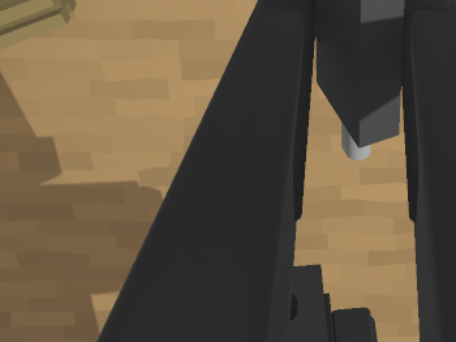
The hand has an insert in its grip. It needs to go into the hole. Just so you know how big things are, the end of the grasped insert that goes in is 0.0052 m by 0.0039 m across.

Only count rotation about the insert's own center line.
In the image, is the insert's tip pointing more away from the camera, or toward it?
away
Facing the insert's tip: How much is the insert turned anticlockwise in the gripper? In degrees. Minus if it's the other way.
-26
